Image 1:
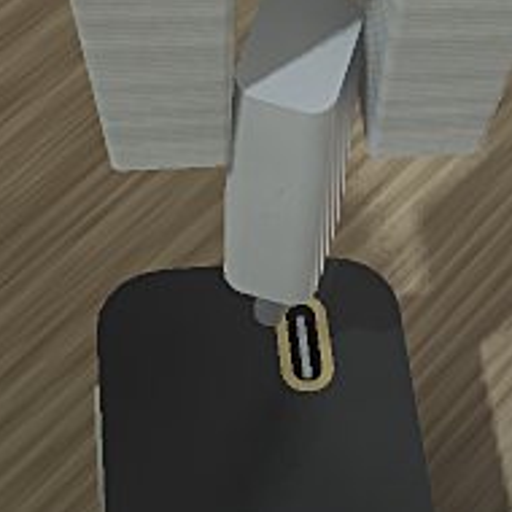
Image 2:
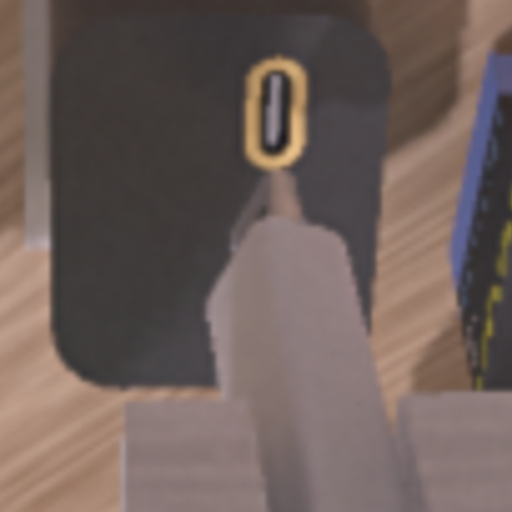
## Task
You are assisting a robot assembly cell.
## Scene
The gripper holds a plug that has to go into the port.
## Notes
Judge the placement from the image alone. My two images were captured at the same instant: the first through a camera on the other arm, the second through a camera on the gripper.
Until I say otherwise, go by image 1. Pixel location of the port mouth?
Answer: (304, 342)
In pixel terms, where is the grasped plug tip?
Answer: (279, 285)
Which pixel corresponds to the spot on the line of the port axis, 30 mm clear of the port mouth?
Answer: (310, 129)
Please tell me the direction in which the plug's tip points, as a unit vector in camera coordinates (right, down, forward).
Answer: [-0.13, 0.41, 0.90]
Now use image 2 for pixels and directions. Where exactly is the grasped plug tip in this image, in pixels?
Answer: (261, 207)
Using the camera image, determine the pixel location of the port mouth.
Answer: (275, 113)
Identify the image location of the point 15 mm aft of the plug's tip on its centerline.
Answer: (290, 352)
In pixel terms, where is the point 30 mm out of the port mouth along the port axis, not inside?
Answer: (329, 352)
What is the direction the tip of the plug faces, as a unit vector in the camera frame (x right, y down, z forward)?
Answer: [-0.02, -0.51, 0.86]
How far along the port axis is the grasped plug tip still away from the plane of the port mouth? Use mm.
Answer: 11 mm
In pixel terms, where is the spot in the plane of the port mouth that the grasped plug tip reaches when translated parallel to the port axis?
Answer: (245, 126)
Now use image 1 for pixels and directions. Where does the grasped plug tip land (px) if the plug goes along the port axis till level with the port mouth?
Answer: (278, 355)
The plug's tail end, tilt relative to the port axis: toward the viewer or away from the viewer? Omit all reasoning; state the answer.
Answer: toward
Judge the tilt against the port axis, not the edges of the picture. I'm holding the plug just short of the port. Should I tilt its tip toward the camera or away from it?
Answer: Toward the camera.
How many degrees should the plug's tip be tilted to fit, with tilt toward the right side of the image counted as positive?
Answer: 2°
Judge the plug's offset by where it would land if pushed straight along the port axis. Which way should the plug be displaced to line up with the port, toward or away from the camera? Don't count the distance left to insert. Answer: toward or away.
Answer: away
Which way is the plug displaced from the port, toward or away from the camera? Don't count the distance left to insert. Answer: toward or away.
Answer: toward
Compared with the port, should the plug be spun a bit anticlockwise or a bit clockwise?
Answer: anticlockwise
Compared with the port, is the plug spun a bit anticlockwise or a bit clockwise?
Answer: clockwise
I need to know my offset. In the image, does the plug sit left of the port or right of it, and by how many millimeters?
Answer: Left of it, 2 mm
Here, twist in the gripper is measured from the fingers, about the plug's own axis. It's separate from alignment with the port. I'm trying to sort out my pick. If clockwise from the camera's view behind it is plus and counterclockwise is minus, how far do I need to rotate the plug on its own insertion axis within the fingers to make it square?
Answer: -22°
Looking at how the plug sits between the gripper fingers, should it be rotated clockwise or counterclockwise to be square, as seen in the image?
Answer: Counterclockwise
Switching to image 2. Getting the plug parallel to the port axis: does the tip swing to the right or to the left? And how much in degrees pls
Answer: 0°
